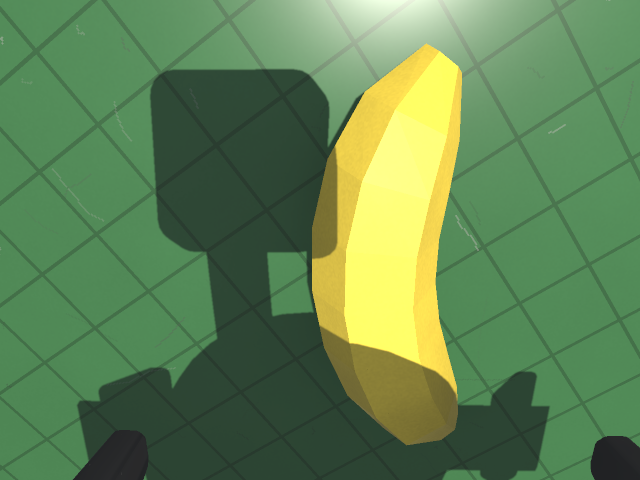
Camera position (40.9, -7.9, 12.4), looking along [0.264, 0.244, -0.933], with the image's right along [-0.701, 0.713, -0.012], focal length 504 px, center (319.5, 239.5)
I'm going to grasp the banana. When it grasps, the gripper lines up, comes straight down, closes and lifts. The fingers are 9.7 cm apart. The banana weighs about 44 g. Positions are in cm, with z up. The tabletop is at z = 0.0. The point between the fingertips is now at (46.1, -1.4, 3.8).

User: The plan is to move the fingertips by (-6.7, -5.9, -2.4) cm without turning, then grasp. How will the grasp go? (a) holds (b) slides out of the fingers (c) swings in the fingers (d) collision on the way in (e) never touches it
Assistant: e
